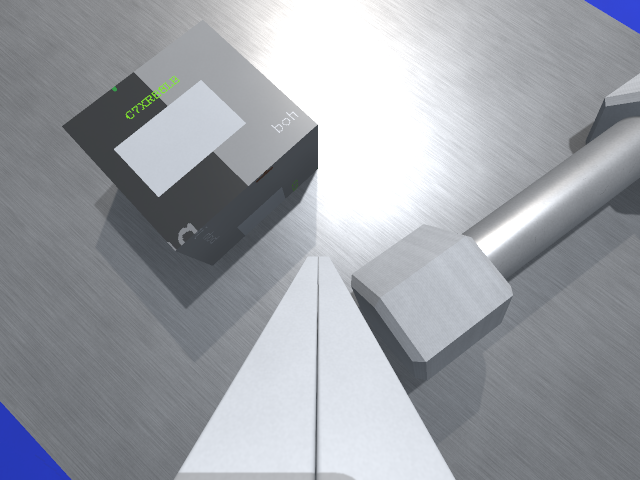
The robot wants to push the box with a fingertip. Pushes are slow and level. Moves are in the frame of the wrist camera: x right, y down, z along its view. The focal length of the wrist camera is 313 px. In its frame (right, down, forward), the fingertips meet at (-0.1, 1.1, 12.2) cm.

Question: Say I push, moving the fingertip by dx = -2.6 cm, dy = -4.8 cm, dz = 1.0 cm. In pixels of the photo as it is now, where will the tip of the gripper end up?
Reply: (257, 154)

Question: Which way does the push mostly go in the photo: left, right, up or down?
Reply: up

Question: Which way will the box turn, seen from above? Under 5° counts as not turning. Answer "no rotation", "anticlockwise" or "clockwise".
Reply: anticlockwise

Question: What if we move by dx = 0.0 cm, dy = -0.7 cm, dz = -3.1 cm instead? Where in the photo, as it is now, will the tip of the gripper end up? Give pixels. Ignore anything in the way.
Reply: (317, 256)

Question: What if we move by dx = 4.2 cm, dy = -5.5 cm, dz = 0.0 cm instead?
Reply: (425, 127)
